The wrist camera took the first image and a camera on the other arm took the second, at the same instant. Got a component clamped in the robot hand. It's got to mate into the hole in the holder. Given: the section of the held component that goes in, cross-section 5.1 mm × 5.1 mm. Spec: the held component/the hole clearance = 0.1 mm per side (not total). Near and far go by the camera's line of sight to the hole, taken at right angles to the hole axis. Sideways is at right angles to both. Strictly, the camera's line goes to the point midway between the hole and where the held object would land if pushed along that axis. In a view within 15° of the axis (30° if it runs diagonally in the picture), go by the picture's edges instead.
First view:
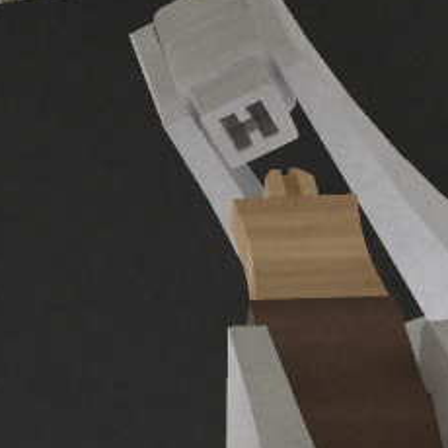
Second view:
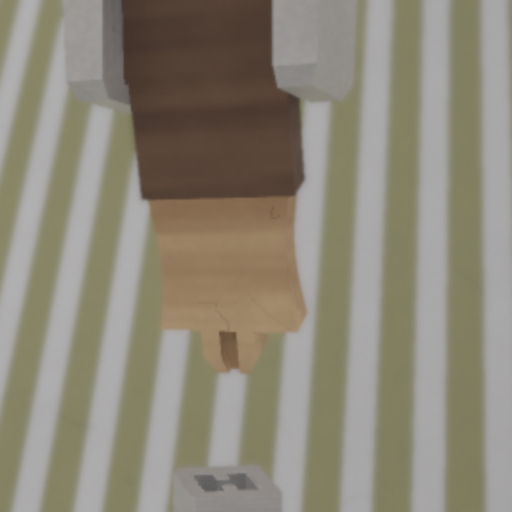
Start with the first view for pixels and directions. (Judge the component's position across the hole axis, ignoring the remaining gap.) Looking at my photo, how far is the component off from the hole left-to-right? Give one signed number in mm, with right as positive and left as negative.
+1.2 mm
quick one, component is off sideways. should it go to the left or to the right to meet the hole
to the left
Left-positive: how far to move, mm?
1.2 mm
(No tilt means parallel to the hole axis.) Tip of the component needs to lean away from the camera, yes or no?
Yes
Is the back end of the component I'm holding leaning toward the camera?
No.
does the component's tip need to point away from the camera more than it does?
yes
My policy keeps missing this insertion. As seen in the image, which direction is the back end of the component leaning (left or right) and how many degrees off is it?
Left, 6 degrees
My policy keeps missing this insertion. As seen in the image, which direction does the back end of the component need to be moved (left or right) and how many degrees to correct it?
Right, 6 degrees
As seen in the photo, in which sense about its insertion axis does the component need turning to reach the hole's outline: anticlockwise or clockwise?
anticlockwise
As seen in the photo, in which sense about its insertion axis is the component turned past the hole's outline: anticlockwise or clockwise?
clockwise
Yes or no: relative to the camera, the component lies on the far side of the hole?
No
